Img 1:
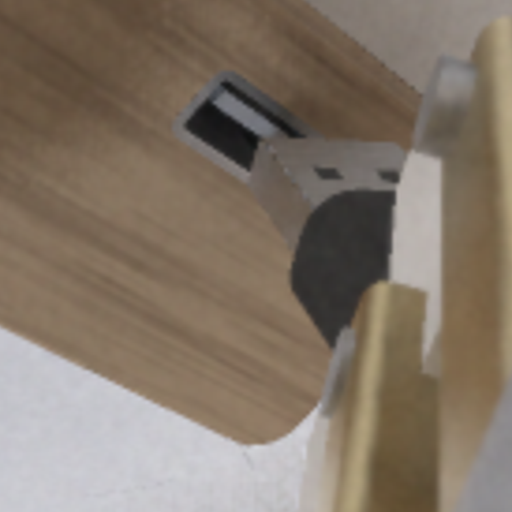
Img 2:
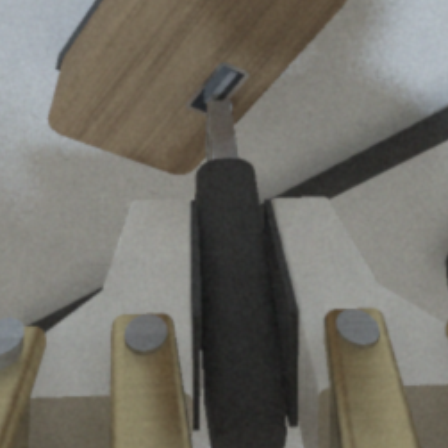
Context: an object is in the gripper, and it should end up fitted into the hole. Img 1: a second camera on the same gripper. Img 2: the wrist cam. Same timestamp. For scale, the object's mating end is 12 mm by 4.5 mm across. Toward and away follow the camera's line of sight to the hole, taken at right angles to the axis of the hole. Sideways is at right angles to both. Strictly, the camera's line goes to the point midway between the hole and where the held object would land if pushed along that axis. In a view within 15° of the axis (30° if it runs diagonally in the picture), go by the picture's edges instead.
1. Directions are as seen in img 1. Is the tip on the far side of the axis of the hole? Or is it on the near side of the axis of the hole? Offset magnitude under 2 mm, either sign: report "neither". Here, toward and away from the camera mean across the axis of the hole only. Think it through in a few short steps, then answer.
Img 1: tip at (322,163), hole at (256,139)
Img 2: tip at (218,122), hole at (216,90)
Let g be the gap along the axis, d the offset away from img 1's camera, and s the offset to the right in img 1
s ≈ 3.1 mm
In img 1 it looks 4.4 mm out along the axis: 0.63 g + 0.78 d - 0.02 s = 4.4
In img 2 it looks -0.1 mm across the axis (right is positive): -0.76 d + 0.66 s = -0.1
Solving: g = 3.6 mm, d = 2.8 mm
So: far side

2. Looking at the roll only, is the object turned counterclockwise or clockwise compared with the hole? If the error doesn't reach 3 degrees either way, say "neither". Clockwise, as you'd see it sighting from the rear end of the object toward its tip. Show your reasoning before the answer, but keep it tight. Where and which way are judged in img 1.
Across its tip, its midline runs from (315,188) to (330,138)
Matched to the hole, that would run from (303,184) to (342,142)
So it's rolled about 30° counterclockwise
So: counterclockwise
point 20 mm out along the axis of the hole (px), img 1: (361,290)
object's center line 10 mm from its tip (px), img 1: (375,231)
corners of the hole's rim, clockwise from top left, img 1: (224,78), (328,152), (286,197), (180,126)
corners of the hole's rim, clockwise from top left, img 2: (223,65), (245,74), (210,114), (188,105)
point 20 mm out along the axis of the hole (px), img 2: (222,198)
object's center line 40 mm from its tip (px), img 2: (246,413)
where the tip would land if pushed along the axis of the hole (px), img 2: (217,105)
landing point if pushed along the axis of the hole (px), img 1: (304,139)
